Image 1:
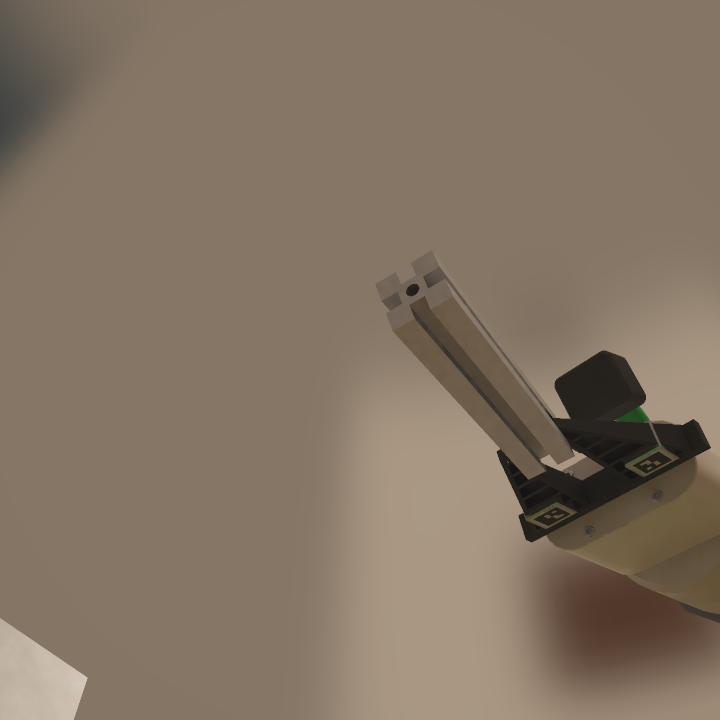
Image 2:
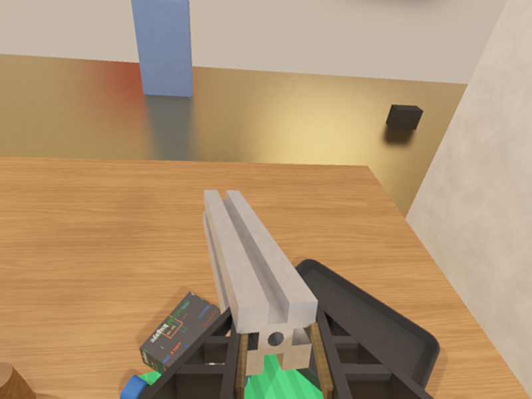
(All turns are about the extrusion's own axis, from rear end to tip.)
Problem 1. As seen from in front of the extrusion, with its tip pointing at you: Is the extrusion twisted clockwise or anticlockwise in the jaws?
Anticlockwise

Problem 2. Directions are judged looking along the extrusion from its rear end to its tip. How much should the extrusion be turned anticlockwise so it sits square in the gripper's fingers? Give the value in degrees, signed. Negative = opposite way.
4.9

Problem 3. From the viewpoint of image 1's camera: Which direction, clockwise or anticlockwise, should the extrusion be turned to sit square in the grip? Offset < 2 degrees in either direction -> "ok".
Clockwise

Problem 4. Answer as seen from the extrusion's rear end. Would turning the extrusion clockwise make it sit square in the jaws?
No
